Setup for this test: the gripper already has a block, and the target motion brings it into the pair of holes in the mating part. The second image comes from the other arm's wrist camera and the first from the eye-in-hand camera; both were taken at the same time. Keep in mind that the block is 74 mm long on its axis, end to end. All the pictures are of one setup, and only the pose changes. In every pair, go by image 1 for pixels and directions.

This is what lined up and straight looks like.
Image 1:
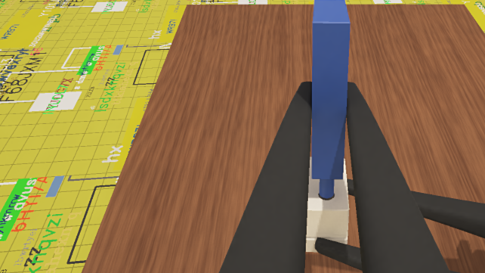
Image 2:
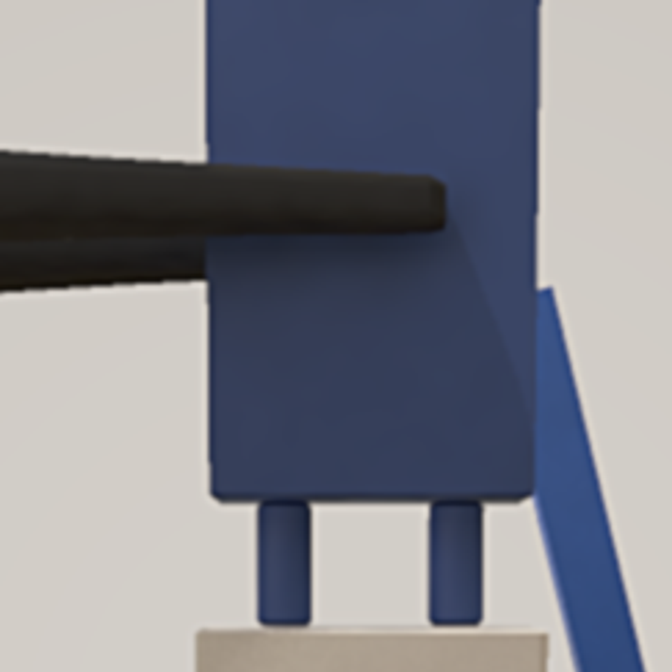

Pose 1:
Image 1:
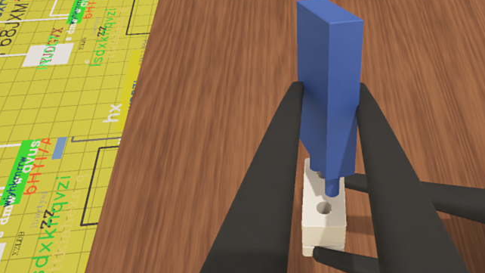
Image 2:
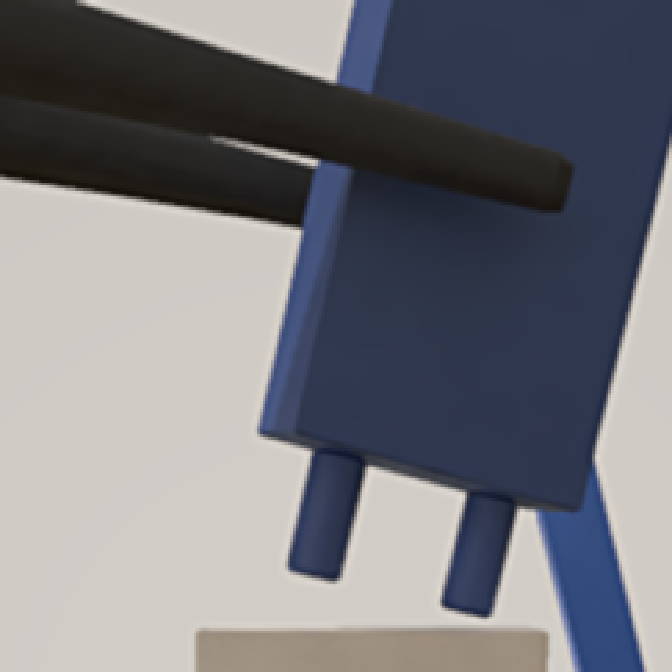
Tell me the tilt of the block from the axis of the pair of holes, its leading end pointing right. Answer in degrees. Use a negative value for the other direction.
0
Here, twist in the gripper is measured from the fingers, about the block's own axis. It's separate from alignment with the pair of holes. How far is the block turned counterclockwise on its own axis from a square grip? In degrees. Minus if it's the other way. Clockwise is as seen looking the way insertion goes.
21
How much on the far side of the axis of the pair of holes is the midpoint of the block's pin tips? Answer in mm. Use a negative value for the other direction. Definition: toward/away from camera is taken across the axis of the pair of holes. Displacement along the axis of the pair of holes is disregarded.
2.2
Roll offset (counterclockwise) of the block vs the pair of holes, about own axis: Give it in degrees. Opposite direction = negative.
21
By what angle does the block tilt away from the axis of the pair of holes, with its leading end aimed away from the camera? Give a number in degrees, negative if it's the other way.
-13
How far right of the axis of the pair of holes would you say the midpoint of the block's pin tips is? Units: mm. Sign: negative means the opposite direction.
-0.2
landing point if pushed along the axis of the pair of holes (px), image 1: (323, 185)
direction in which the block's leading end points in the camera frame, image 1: [-0.01, 0.91, 0.42]

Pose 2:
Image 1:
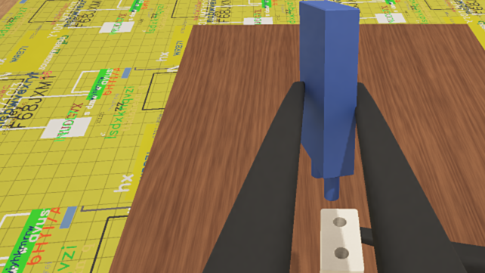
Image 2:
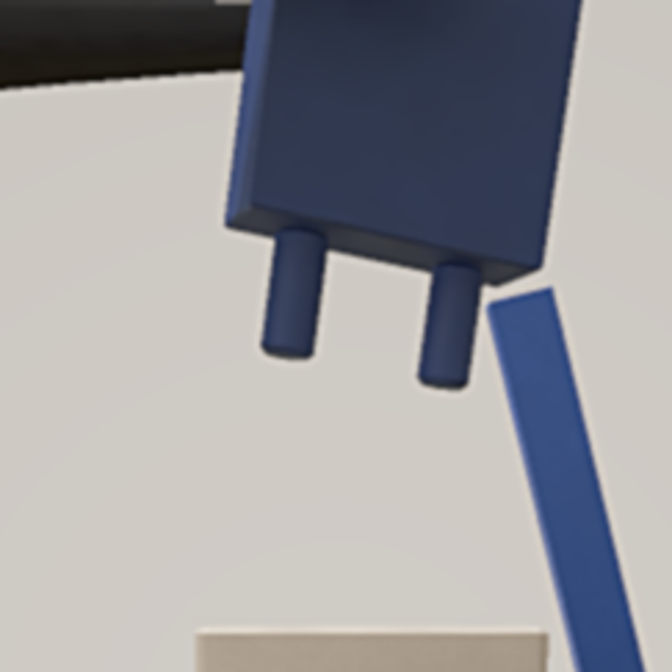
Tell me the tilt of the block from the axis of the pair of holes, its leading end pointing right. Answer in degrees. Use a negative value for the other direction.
1
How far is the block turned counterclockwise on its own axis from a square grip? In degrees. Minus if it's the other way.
18
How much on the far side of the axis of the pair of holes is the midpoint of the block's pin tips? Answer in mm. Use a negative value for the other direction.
-0.7
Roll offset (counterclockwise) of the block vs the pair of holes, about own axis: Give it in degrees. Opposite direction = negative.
18
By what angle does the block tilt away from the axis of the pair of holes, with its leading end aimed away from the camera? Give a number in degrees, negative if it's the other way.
-8
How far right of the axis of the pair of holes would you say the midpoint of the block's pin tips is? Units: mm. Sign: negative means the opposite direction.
-7.7
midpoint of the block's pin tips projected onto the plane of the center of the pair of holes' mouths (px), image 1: (323, 236)
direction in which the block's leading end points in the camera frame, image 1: [0.00, 0.96, 0.29]
